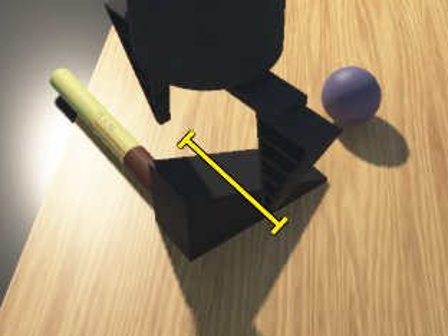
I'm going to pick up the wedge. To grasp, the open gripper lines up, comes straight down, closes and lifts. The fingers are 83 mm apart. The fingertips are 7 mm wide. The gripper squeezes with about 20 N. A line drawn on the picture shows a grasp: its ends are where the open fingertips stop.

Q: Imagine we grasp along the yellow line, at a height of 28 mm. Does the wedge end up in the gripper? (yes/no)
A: yes
